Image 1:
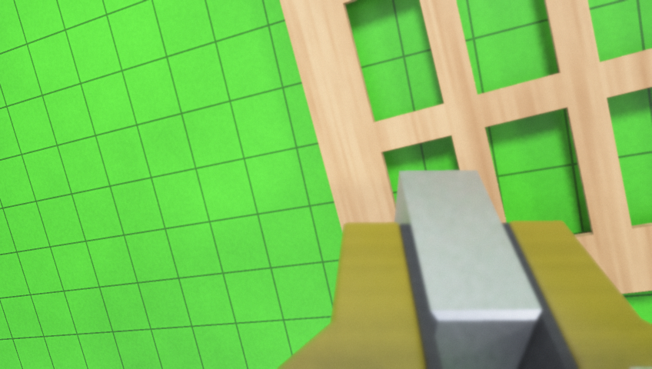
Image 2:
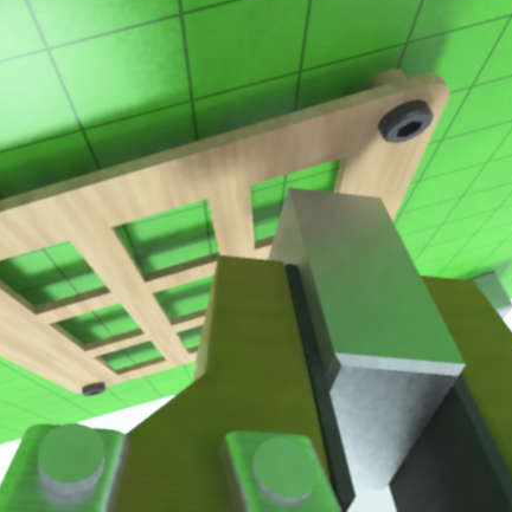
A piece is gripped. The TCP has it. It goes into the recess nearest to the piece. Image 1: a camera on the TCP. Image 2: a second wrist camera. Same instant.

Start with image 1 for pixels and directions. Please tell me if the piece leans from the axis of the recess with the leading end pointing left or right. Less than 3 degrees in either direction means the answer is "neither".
left

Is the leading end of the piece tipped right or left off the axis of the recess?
left

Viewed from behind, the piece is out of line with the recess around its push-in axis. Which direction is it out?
Clockwise

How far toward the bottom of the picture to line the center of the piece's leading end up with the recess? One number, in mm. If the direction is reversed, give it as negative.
-1.2

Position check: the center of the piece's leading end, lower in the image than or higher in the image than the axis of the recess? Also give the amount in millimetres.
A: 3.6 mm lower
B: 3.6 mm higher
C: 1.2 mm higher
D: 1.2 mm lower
D

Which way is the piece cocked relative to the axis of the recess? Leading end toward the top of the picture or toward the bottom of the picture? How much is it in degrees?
up, 24 degrees

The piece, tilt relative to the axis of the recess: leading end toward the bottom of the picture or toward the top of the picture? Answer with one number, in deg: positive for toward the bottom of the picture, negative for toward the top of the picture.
-24

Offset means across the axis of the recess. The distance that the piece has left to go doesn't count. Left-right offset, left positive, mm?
-0.8 mm

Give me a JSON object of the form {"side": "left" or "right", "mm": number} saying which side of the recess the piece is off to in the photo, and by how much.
{"side": "right", "mm": 0.8}
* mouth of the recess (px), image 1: [429, 201]
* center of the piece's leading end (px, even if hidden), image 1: [429, 219]
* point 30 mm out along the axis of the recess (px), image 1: [406, 255]
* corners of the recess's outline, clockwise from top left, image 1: [380, 152], [451, 135], [479, 252], [409, 262]
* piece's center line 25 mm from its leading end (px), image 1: [463, 343]
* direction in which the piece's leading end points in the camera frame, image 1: [0.00, -0.59, 0.81]
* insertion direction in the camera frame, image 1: [0.31, -0.20, 0.93]
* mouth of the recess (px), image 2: [295, 208]
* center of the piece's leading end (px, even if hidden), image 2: [311, 252]
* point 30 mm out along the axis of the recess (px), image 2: [376, 410]
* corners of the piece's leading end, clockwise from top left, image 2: [291, 189], [371, 198], [329, 306], [259, 299]
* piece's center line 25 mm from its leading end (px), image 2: [355, 401]
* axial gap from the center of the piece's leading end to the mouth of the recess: 7.8 mm
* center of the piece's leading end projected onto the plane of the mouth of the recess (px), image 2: [293, 205]
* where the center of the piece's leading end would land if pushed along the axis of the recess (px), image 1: [433, 208]
